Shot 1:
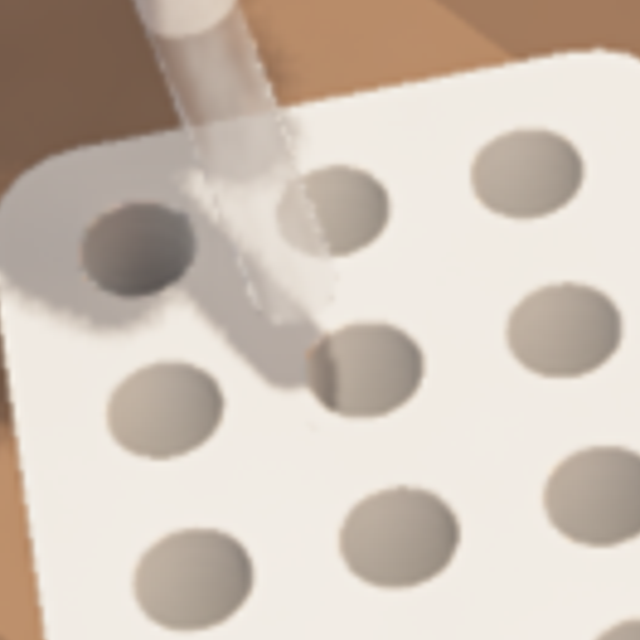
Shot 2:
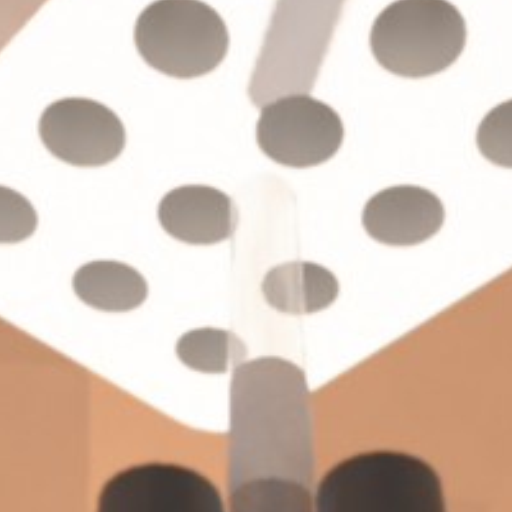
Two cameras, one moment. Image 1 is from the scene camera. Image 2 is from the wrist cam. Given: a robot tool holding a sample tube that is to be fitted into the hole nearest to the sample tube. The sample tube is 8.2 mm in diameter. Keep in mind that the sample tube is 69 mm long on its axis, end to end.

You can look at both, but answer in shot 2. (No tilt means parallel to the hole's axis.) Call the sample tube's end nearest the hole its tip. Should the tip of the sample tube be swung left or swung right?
It should be swung right.

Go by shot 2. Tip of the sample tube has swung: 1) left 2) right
1

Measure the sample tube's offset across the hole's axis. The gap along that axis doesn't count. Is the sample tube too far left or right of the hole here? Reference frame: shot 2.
left

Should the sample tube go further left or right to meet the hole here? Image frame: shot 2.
right

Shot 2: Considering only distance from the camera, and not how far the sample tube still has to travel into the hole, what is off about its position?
It is too close to the camera

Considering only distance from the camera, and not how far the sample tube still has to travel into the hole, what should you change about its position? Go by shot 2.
Move it farther from the camera

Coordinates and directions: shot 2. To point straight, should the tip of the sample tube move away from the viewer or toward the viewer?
toward

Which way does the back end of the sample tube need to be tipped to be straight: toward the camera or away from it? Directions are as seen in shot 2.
The back end needs to be tipped away from the camera.
